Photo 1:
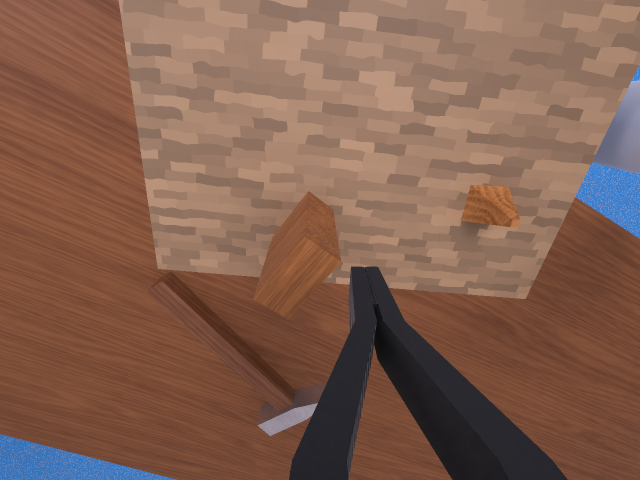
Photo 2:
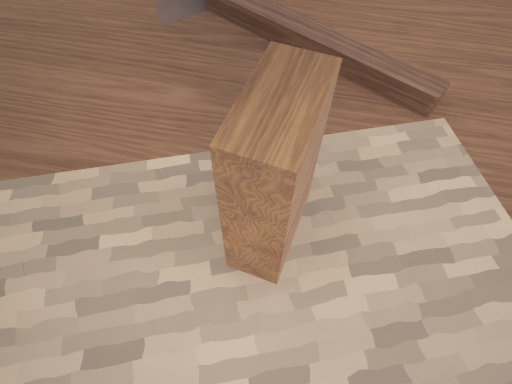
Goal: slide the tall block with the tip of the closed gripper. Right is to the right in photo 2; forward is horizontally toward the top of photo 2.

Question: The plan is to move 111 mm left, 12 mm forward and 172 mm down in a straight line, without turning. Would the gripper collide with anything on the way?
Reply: No.
